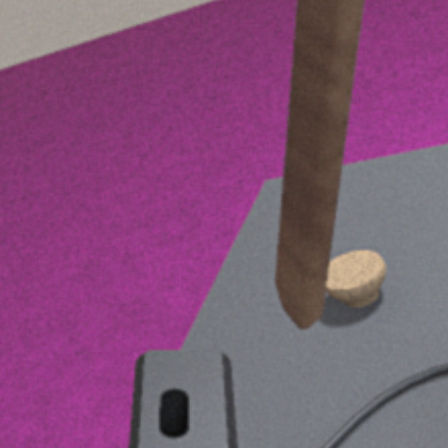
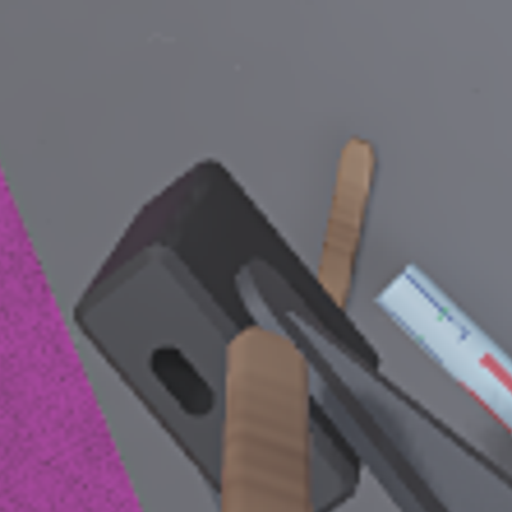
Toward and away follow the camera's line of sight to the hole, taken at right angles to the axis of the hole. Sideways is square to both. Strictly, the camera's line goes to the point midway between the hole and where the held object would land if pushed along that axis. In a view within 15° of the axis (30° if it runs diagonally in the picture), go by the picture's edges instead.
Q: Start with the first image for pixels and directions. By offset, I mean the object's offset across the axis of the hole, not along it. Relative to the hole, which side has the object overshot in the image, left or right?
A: Right

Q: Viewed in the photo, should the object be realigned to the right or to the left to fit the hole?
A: Left

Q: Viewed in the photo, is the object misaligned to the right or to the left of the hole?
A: Right

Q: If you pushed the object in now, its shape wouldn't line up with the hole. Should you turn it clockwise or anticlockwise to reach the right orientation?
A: Turn it clockwise.

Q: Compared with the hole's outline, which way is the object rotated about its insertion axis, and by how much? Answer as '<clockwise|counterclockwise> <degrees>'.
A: counterclockwise 28

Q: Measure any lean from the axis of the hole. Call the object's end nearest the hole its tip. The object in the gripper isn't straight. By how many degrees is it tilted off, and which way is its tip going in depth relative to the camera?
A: 11°, tip away from the camera

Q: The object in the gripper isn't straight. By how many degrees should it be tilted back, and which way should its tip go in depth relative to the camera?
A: 11°, tip toward the camera

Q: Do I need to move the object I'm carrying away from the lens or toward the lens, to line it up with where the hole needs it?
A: I need to move it toward the lens.
